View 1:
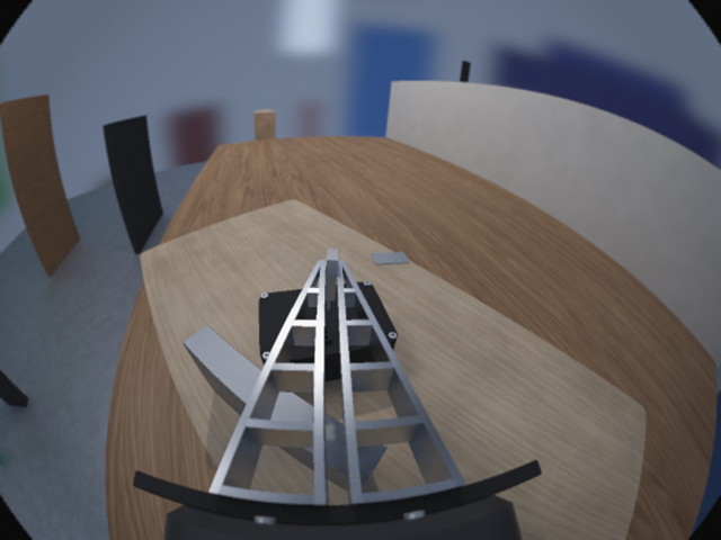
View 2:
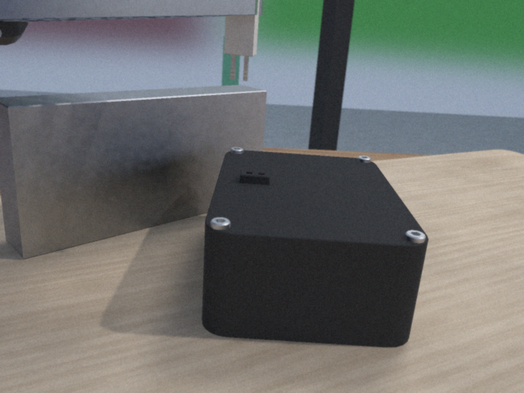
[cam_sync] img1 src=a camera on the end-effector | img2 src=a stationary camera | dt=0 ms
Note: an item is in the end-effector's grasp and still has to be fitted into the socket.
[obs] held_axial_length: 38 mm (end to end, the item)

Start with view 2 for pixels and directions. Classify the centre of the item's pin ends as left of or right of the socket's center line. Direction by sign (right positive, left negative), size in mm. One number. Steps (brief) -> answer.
Lower end at (239, 80), socket at (255, 173)
Gap along the axis ≈ 37.6 mm
Pushed straight in, it lands at (234, 172)
Its miss has a component of 21.1 px left
Scale that way ≈ 2.41 px/mm
Offset = 21.1 / 2.41 = 8.8 mm
Answer: -8.8
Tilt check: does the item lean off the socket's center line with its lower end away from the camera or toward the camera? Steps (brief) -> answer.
If it were straight, the item would be seen about 83° from end-on
It's seen about 80° from end-on
Its upper end leans 83 - 80 = 3° toward the camera, so its lower end points away from the camera
Answer: Away
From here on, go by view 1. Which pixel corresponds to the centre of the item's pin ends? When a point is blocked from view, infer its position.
(328, 306)
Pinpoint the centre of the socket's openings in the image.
(325, 334)
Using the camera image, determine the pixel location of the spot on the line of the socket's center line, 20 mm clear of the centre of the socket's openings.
(325, 316)
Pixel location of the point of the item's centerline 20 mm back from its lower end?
(330, 280)
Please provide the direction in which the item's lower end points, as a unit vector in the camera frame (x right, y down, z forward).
[-0.13, 0.81, 0.57]
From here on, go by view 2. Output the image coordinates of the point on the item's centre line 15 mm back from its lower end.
(241, 40)
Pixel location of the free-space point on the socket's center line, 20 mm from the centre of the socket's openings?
(258, 125)
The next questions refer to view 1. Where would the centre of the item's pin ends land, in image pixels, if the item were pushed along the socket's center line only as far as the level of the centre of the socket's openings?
(328, 343)
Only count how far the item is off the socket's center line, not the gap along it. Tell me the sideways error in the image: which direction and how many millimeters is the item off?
Right, 2.0 mm
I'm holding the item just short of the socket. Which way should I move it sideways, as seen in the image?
Left.
